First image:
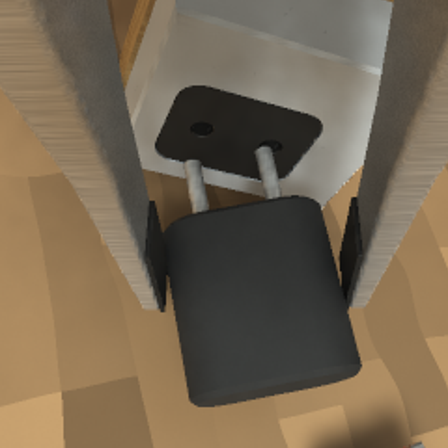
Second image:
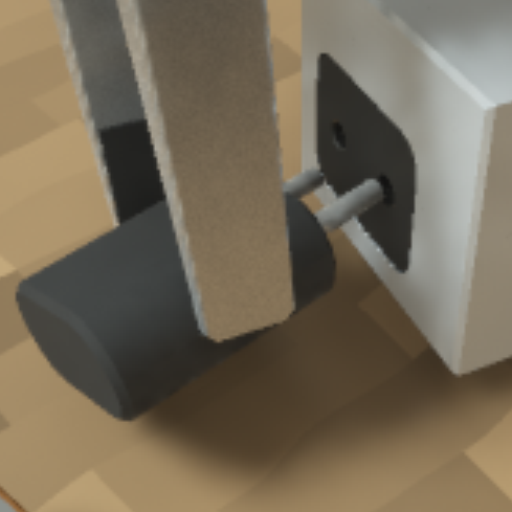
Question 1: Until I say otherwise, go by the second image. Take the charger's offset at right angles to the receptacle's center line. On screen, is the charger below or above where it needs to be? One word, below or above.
below
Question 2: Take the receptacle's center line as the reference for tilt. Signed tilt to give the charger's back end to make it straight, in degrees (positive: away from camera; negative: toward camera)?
+8°
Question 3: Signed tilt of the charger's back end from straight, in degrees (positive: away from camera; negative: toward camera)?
-8°
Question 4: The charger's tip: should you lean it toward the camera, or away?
toward
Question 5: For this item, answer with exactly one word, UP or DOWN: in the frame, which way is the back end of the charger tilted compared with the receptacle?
DOWN
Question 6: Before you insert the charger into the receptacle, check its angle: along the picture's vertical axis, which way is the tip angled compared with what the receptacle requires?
Up
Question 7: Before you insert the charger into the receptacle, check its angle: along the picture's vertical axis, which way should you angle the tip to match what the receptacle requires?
Down
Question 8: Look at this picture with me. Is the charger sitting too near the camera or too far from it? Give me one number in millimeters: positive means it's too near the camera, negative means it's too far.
-4 mm
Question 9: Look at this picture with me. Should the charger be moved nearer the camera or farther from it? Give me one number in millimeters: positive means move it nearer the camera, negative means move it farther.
+4 mm
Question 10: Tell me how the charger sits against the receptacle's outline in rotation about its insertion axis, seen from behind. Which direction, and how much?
Counterclockwise, 23 degrees
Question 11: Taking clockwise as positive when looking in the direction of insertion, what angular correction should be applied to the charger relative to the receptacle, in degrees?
23°
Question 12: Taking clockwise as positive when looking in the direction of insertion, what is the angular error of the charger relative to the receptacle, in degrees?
-23°
